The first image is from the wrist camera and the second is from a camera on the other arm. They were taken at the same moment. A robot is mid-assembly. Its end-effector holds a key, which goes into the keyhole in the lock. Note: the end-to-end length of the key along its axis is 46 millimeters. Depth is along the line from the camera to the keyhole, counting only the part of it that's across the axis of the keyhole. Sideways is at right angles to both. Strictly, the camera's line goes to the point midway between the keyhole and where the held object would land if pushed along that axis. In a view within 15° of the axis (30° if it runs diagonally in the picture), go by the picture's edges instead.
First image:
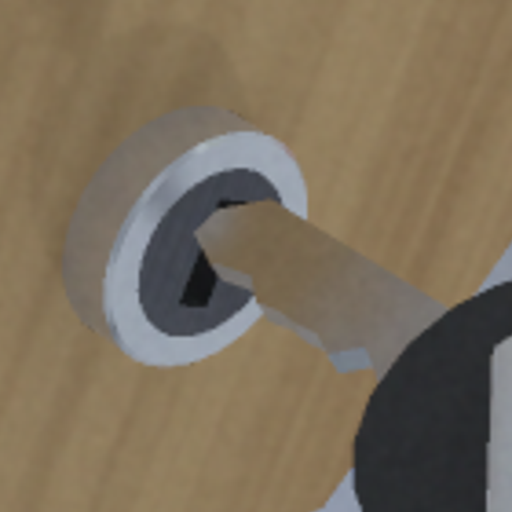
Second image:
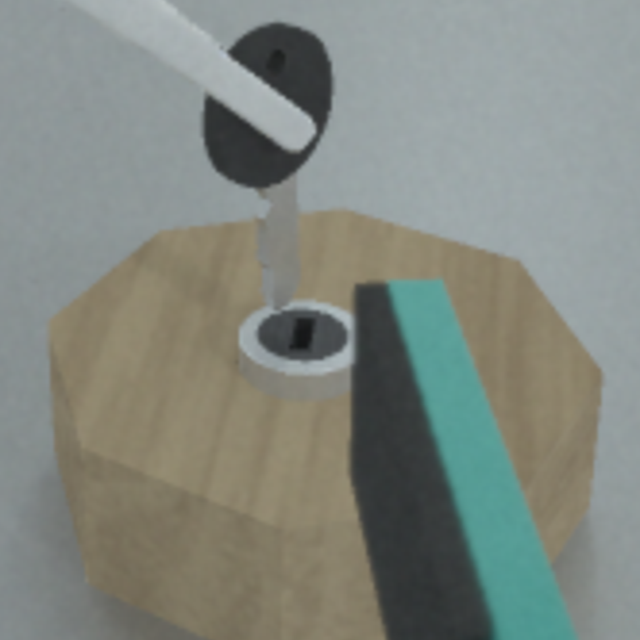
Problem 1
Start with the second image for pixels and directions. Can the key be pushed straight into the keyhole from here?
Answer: Not yet. Tilt the key's tail end 3° to the right, pivoting on its tip. Turn it 36° anticlockwise, as seen from its tail end. Move the key 3.9 mm to the right and 3.4 mm toward the viewer. Then slide it straight in.
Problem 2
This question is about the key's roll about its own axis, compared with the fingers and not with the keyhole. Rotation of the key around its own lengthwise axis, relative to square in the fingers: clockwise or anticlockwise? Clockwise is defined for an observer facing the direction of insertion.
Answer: Anticlockwise
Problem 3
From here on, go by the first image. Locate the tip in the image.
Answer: [212, 231]
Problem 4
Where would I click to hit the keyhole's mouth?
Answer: [212, 253]
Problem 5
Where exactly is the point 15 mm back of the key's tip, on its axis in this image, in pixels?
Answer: [347, 317]
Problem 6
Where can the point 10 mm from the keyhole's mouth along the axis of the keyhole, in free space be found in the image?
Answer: [301, 312]
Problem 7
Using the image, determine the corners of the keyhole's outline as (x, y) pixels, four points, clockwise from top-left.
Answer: [219, 198], [247, 201], [206, 306], [177, 305]
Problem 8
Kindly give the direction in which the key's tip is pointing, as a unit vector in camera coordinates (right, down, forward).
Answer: [-0.72, -0.41, 0.57]
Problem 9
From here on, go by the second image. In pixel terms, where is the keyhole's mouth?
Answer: [302, 334]
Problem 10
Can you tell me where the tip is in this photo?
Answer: [277, 305]
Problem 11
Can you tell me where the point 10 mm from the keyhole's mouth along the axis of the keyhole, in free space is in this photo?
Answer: [303, 279]
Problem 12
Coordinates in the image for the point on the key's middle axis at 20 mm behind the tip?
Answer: [273, 191]
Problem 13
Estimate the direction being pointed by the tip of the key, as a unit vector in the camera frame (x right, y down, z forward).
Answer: [0.07, 0.92, 0.39]
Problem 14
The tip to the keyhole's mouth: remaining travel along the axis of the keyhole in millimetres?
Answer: 2.9 mm
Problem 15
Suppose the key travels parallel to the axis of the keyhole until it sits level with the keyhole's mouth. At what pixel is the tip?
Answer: [277, 321]
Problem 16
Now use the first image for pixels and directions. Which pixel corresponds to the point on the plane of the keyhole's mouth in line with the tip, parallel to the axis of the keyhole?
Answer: [186, 214]
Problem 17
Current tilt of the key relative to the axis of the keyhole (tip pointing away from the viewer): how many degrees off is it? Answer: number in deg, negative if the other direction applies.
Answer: 3
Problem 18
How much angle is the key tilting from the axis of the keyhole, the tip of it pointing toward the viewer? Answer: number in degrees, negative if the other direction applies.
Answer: -3
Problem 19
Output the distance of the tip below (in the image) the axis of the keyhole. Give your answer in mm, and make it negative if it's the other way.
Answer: -1.4
